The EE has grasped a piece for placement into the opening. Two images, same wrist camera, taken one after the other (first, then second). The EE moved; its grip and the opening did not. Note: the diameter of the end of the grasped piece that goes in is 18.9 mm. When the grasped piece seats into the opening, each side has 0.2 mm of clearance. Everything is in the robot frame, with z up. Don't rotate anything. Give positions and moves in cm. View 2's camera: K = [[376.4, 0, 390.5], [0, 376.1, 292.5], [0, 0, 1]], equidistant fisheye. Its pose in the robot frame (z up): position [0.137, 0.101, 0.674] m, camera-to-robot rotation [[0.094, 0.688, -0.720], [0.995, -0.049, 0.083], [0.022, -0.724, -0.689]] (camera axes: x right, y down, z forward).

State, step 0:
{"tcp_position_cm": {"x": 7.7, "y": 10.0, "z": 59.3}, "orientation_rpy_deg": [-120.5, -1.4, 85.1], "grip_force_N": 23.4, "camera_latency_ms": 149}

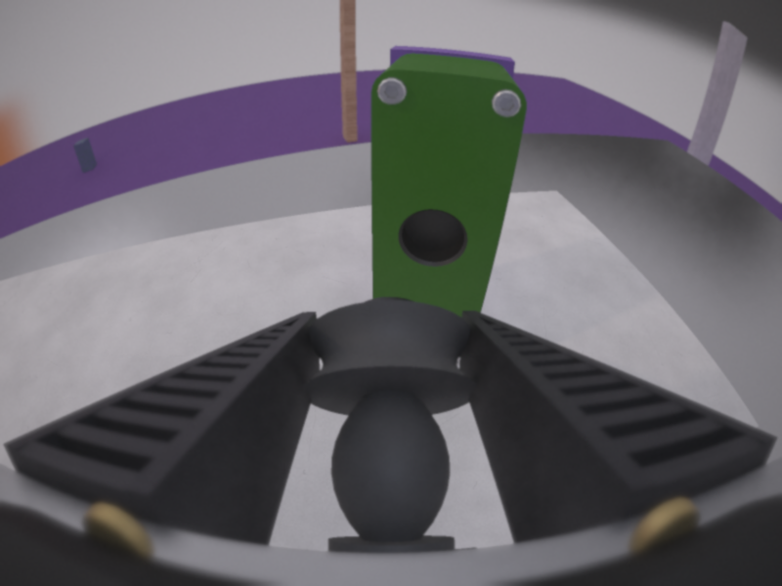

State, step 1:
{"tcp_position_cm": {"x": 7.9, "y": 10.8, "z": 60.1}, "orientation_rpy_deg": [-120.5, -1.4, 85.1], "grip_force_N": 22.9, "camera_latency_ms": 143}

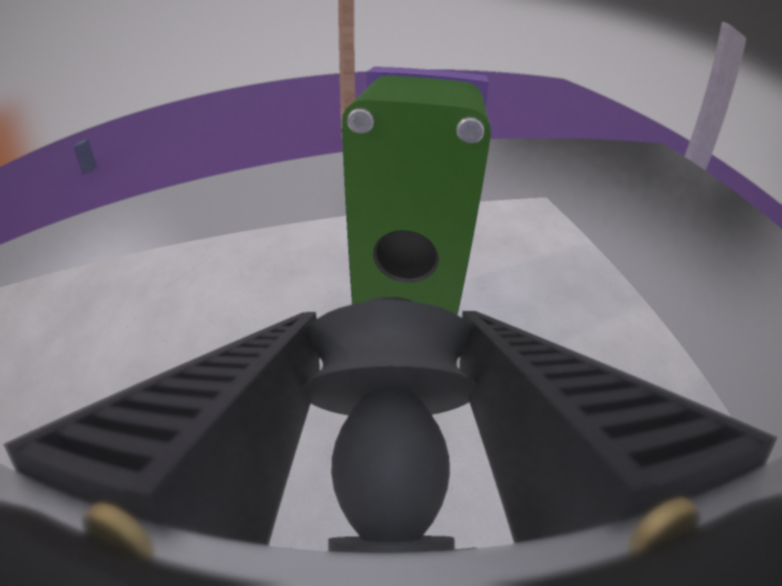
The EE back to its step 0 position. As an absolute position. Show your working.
Now at {"x": 7.9, "y": 10.8, "z": 60.1}
Move by {"x": -0.2, "y": -0.8, "z": -0.8}
x: 7.9 - 0.2 = 7.7
y: 10.8 - 0.8 = 10.0
z: 60.1 - 0.8 = 59.3
So: {"x": 7.7, "y": 10.0, "z": 59.3}

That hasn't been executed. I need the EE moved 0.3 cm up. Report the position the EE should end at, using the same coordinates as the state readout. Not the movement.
{"x": 7.9, "y": 10.8, "z": 60.4}
